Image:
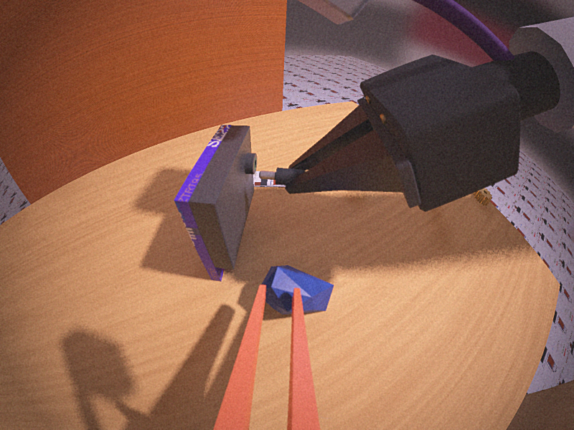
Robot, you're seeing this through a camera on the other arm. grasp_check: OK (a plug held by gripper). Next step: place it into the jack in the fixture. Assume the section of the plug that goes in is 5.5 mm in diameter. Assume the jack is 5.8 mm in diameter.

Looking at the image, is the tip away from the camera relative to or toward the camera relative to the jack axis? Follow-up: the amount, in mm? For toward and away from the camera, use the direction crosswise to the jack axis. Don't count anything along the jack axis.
Hard to tell from this view: probably between 14.0 mm toward and 2.0 mm away. I'd look again from closer, or from another side.

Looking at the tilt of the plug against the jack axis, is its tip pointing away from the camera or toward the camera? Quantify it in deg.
Can't tell exactly from this view: somewhere between 20° toward and 10° away. I'd look again from closer, or from another side.
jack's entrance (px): [255, 163]
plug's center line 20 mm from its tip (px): [290, 177]
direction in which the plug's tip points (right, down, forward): [-0.99, -0.10, 0.04]
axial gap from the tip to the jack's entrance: 5.1 mm
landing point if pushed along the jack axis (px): [251, 173]
